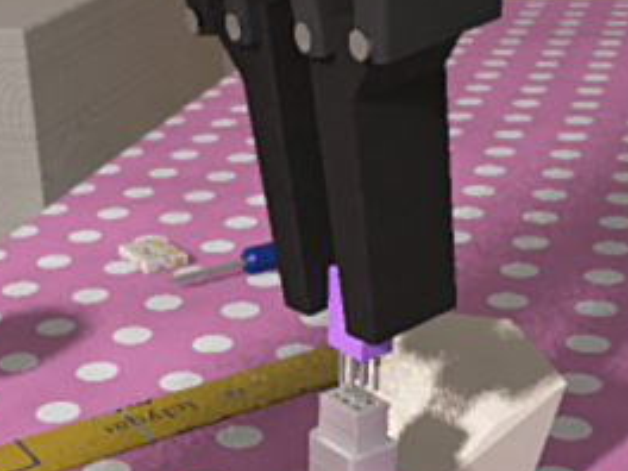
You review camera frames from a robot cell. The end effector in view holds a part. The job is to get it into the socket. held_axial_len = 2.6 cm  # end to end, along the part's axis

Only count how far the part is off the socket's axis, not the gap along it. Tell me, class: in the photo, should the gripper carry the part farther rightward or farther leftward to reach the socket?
It should carry it farther leftward.
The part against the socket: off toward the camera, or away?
away
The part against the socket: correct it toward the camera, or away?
toward the camera
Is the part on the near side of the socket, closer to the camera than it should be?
No
